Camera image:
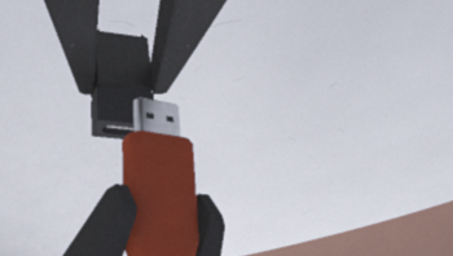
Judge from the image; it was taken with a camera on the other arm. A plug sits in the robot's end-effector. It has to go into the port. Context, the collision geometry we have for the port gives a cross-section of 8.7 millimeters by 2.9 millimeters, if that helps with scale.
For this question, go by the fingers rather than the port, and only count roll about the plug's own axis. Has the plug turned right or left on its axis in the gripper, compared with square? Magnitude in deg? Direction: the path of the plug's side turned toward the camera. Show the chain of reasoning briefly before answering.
Across its tip, its midline runs from x=134, y=99 to x=177, y=107
Square in the fingers, that would run from x=134, y=99 to x=177, y=107
So it's rolled about 0°
Answer: 0 degrees
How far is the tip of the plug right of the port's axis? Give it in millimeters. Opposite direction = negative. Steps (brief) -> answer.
Tip at x=156, y=103, port at x=123, y=131
Gap along the axis ≈ 3.8 mm
Pushed straight in, it lands at x=154, y=85
Its miss has a component of 34.0 px right
Scale that way ≈ 5.4 px/mm
Offset = 34.0 / 5.4 = 6.3 mm
Answer: 6.3
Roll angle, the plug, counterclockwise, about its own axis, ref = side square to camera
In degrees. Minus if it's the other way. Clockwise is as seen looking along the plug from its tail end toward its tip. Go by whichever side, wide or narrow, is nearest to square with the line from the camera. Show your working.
Across its tip, its midline runs from x=134, y=99 to x=177, y=107
Square to the camera, that would run from x=132, y=104 to x=180, y=102
So it's rolled about 25° clockwise
Answer: -25
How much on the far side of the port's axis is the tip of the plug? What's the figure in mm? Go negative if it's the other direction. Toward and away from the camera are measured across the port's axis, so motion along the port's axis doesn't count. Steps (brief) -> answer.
Tip at x=156, y=103, port at x=123, y=131
Gap along the axis ≈ 3.8 mm
Pushed straight in, it lands at x=154, y=85
Its miss has a component of 43.2 px closer to the camera
Scale that way ≈ 3.0 px/mm
Offset = 43.2 / 3.0 = 14.4 mm
Answer: -14.4
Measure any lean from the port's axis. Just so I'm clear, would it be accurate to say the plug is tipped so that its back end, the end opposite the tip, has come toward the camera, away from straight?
No
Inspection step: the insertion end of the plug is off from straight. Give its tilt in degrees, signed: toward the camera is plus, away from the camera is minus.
6°
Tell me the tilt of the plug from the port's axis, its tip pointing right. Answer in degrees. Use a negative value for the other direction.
3
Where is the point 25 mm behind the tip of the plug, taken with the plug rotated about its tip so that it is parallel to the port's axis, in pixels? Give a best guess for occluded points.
x=168, y=241
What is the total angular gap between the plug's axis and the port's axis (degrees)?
6 degrees
